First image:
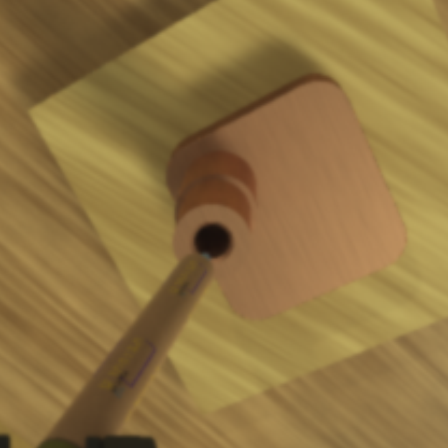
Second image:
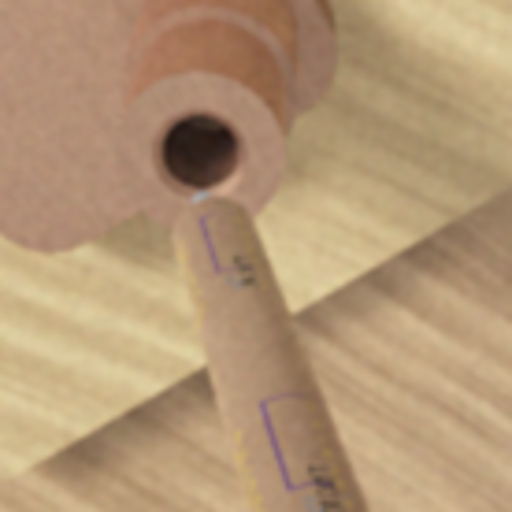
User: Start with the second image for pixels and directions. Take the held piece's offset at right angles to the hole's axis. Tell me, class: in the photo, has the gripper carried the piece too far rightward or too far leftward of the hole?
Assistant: It has carried it too far rightward.
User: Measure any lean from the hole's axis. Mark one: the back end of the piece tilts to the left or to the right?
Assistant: right
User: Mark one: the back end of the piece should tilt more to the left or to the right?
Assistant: left
